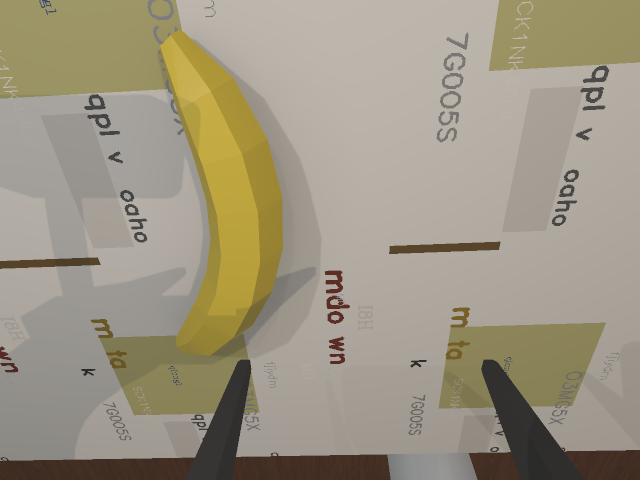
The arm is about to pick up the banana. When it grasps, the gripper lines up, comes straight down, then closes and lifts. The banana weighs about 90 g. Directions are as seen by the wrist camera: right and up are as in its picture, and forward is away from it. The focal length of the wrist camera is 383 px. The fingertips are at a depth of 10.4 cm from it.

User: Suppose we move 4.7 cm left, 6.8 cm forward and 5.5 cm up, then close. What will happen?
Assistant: It's held firmly, and lifts cleanly.

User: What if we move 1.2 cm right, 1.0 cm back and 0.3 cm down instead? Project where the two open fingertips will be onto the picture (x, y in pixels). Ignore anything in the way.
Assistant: (293, 388) and (549, 389)

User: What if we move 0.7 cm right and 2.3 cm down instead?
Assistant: (275, 447) and (507, 448)

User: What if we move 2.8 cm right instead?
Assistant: (353, 364) and (586, 364)
